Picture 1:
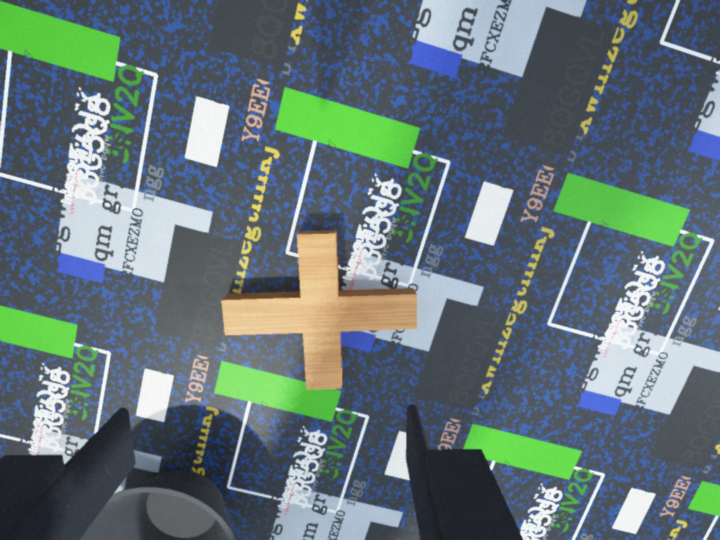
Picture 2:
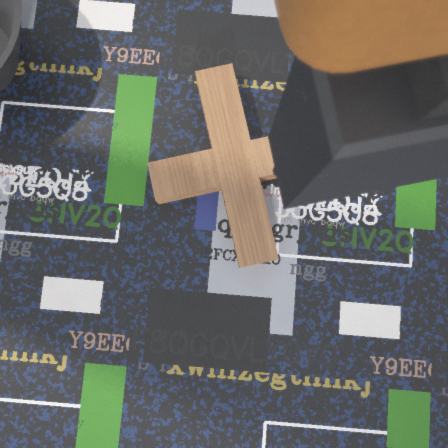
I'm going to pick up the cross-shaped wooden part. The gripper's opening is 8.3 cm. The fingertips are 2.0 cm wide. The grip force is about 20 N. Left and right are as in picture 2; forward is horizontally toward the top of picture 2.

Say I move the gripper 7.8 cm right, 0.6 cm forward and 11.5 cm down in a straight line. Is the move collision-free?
Yes
